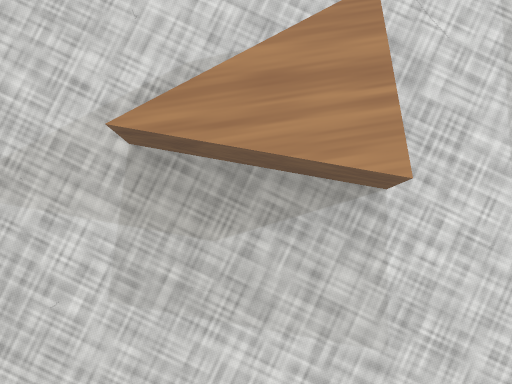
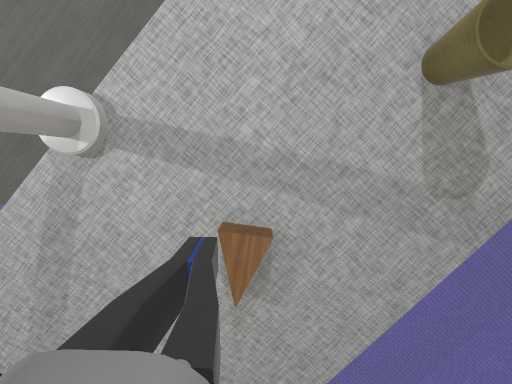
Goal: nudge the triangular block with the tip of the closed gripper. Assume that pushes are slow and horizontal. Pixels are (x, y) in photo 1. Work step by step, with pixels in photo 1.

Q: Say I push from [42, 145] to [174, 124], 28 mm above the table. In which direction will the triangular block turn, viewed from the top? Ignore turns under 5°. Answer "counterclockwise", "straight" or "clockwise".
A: Center of mass: [294, 107]
Looking along the push, its line passes 1 mm right of the center of mass.
That leaves almost no lever to turn it.
Answer: straight
